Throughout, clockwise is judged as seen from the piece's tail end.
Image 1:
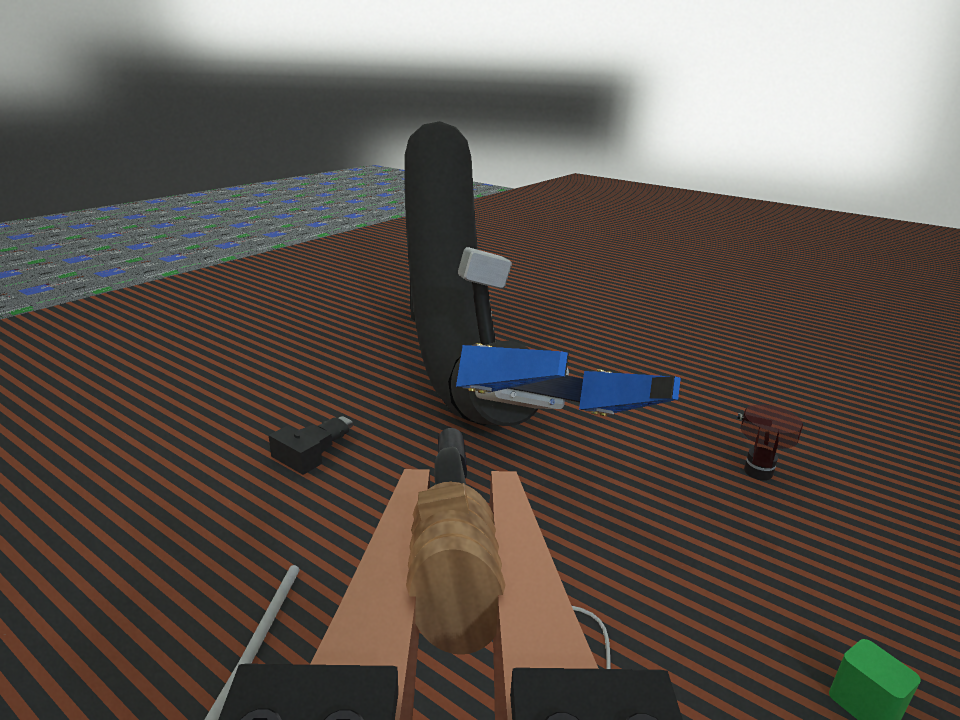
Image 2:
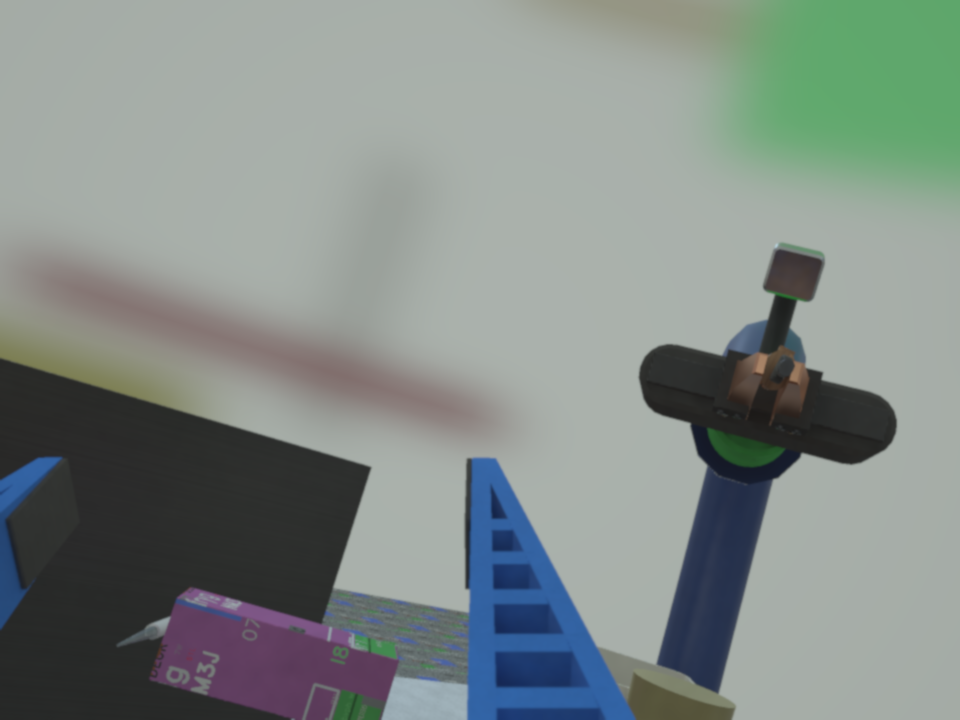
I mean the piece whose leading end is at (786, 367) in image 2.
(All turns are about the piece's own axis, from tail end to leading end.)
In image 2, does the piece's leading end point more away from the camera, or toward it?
Toward
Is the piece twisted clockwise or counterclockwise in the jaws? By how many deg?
12.4° counterclockwise
